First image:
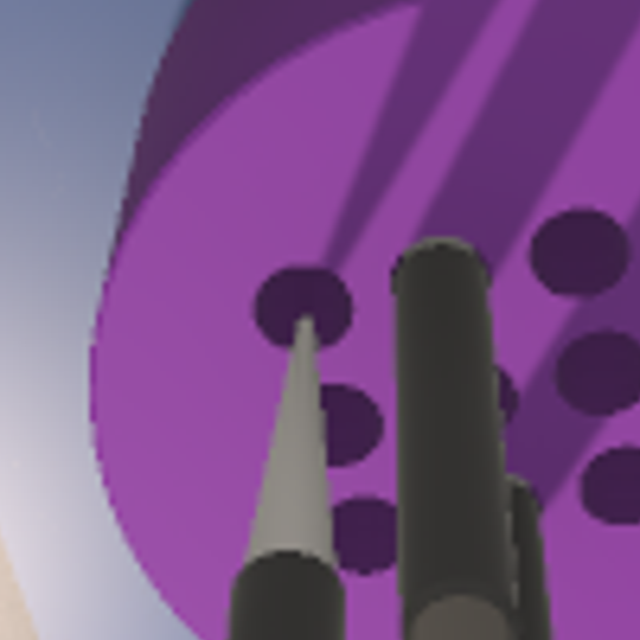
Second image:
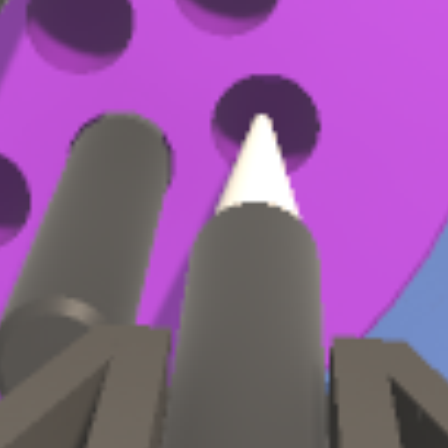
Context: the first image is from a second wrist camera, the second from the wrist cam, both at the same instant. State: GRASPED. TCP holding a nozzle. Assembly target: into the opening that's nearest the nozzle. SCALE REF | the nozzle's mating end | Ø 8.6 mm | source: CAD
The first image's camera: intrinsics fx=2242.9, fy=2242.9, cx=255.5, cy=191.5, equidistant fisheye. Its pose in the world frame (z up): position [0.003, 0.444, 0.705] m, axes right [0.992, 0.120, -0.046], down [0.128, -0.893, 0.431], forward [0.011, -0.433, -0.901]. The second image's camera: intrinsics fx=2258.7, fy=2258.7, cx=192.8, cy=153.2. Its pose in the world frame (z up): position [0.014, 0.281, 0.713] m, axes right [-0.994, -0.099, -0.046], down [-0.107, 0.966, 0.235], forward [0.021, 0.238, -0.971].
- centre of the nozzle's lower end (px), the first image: [305, 325]
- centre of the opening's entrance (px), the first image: [303, 309]
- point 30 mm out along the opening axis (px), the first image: [294, 460]
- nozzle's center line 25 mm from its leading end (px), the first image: [297, 451]
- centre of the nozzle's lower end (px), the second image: [261, 123]
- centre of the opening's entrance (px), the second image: [265, 126]
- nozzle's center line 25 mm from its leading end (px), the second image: [258, 187]
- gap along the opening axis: 2 mm
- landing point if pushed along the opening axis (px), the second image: [262, 119]
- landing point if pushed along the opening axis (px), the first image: [306, 315]
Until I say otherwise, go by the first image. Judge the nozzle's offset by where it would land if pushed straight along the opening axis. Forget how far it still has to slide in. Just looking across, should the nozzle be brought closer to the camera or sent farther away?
closer
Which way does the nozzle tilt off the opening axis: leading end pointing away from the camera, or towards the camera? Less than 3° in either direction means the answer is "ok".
ok
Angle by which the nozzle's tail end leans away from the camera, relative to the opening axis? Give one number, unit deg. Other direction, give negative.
0
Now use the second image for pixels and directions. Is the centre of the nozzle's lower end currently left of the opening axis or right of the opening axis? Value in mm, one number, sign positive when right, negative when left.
0
